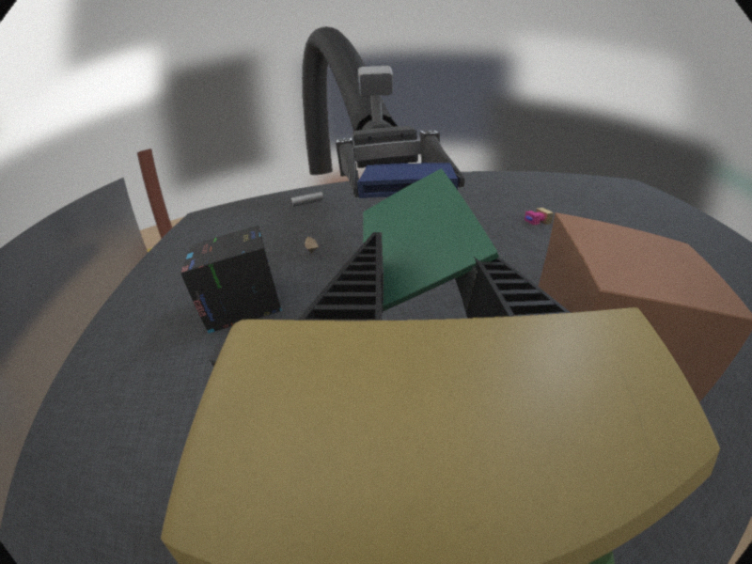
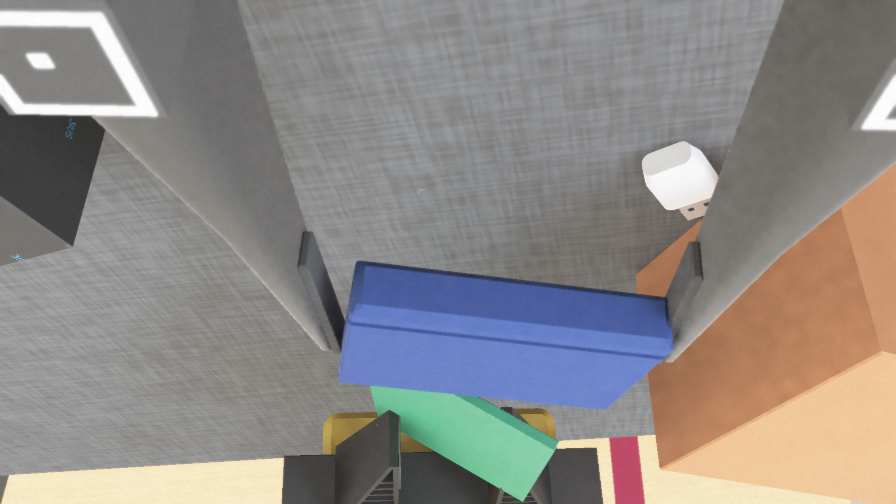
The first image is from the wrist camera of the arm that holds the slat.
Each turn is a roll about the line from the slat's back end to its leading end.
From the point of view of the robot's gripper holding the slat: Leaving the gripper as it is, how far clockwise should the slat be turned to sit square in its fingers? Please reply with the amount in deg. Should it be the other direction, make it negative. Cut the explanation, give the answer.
32
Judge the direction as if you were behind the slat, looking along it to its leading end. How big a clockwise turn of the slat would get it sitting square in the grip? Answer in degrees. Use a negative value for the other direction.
32
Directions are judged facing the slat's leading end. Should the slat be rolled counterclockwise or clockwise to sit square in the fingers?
counterclockwise
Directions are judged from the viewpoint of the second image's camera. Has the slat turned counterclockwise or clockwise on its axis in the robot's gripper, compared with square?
clockwise
